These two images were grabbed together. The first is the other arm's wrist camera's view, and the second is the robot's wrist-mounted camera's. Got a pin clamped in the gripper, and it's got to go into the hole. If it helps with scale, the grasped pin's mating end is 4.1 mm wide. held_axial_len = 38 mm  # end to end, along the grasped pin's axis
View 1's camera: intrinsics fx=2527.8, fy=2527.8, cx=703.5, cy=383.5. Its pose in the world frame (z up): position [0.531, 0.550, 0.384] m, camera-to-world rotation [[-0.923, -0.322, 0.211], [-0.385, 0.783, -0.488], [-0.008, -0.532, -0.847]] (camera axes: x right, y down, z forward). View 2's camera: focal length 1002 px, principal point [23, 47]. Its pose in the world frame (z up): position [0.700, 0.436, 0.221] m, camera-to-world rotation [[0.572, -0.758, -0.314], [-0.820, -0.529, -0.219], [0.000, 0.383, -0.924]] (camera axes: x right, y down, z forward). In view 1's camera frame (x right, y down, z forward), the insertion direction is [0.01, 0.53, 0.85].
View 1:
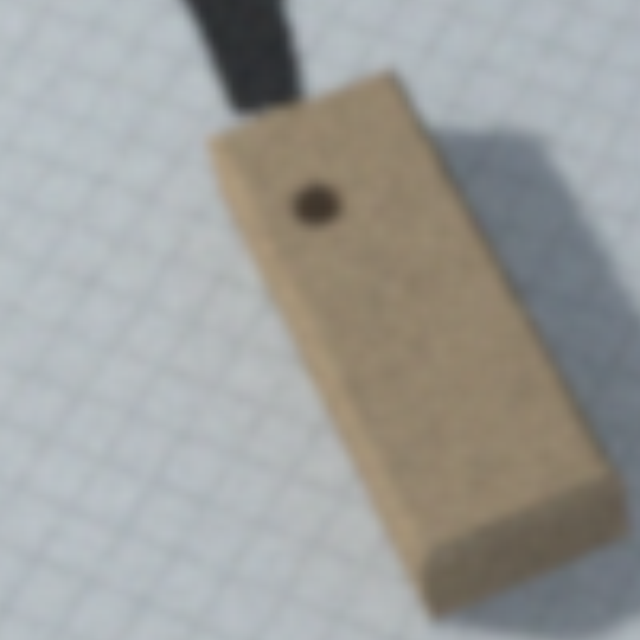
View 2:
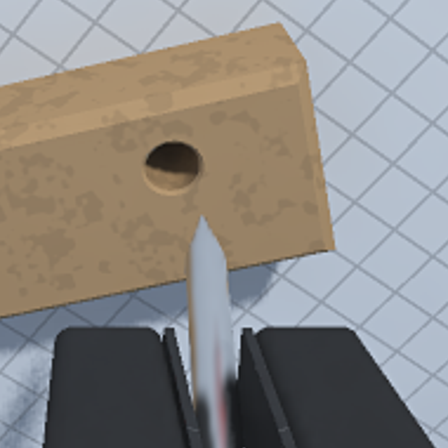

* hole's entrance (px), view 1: [319, 203]
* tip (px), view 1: [257, 117]
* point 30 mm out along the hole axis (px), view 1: [286, 61]
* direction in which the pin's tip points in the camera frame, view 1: [-0.19, 0.47, 0.86]
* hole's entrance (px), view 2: [172, 168]
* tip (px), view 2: [202, 218]
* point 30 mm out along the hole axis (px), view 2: [213, 316]
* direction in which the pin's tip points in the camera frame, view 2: [0.10, -0.54, 0.84]
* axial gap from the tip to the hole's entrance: 20.0 mm
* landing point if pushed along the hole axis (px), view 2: [176, 132]
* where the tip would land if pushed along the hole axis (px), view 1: [280, 209]
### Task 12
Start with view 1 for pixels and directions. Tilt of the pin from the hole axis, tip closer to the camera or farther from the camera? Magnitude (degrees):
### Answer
Unclear from this view: somewhere between 3° farther and 36° farther. I'd look again from closer, or from another side.
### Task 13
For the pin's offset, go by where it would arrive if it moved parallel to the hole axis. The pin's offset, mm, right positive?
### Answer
-5.2 mm
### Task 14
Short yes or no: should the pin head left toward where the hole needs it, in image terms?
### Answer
No
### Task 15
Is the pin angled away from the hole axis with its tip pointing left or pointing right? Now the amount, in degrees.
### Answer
Hard to tell from this view: somewhere between 20° left and 13° right. I'd look again from closer, or from another side.
